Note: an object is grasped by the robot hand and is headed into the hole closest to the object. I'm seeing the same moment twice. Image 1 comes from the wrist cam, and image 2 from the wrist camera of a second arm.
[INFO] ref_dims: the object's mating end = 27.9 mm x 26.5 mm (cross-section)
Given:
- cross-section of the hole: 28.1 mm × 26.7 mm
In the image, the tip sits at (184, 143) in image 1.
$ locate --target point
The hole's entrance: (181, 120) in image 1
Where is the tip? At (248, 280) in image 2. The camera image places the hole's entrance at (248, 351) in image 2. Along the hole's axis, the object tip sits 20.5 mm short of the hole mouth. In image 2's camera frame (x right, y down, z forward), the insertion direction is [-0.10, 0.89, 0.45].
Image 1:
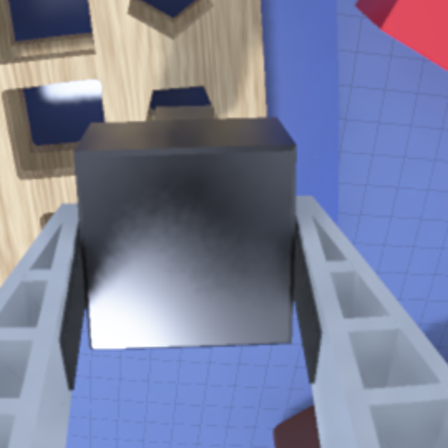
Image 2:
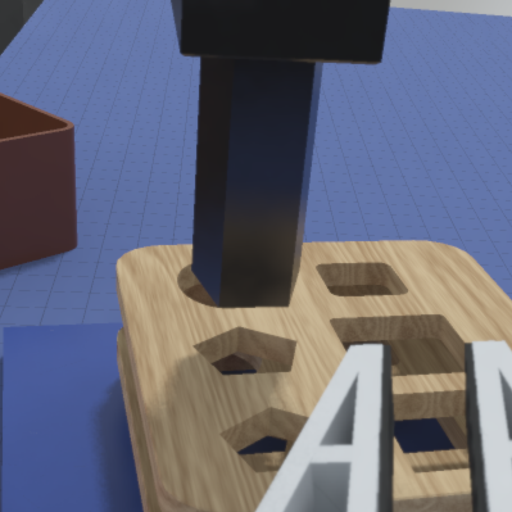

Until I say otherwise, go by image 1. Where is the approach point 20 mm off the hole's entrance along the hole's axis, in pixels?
(181, 143)
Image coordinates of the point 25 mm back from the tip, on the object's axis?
(185, 162)
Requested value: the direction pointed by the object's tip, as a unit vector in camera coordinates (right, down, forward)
[0.04, -0.29, 0.96]
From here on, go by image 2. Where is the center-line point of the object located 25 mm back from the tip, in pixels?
(255, 193)
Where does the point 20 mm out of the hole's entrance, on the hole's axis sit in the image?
(252, 281)
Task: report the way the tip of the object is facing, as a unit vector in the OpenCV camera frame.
[-0.14, 0.79, 0.60]
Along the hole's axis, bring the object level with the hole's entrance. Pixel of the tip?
(244, 351)
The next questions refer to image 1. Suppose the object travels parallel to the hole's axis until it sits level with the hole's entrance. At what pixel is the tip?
(184, 120)
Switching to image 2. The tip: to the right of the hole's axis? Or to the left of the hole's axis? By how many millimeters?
left, 1 mm
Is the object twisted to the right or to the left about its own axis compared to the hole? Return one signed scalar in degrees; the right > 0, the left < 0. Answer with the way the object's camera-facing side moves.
-3
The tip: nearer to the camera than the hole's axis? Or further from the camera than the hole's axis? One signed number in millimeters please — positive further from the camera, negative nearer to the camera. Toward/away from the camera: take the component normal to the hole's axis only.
0
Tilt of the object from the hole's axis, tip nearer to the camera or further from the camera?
further
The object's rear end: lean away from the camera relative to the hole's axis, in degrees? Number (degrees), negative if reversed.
-10
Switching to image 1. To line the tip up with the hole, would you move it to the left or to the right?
left
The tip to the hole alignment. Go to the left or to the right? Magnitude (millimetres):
left, 1 mm
